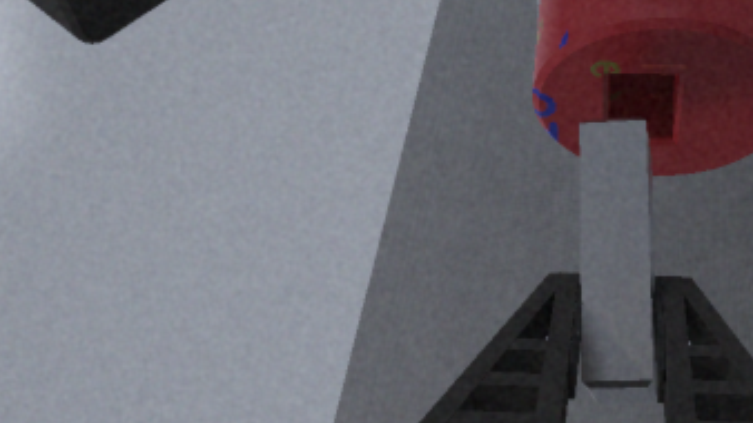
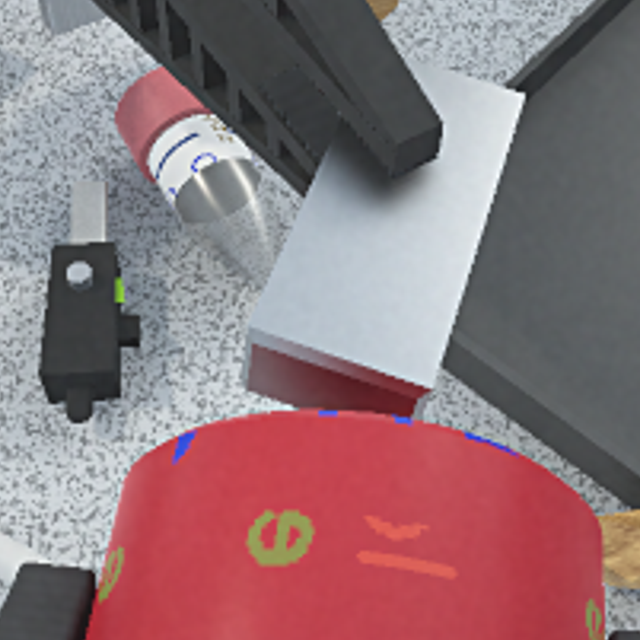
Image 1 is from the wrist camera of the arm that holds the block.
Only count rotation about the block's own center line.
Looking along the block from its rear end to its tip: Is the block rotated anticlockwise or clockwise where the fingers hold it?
Anticlockwise

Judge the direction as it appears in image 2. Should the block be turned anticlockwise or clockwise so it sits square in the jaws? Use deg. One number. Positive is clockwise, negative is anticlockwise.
-5
